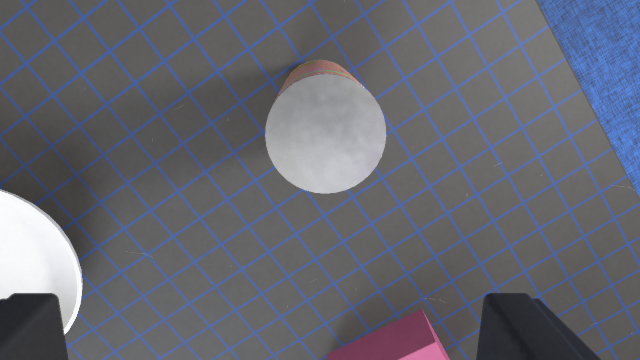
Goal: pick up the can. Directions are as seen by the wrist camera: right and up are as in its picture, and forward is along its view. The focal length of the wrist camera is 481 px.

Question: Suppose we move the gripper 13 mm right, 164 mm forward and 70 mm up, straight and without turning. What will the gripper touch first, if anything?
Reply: Nothing
